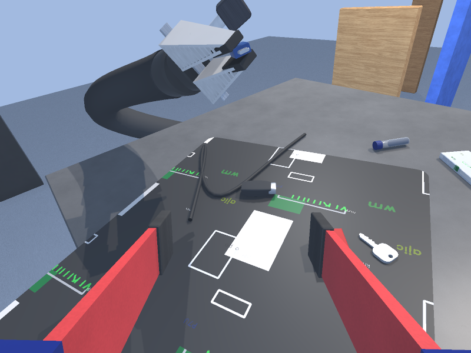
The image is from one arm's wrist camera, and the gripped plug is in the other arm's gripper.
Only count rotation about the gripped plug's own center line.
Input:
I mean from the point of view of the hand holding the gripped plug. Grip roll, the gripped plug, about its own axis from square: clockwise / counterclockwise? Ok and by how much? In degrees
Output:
19° counterclockwise

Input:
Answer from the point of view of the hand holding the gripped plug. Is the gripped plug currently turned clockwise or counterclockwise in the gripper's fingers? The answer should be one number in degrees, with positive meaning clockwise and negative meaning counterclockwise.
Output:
-19

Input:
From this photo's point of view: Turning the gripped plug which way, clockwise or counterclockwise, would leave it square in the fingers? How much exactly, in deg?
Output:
19° counterclockwise

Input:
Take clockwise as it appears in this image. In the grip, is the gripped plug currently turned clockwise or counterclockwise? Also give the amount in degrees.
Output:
19° clockwise
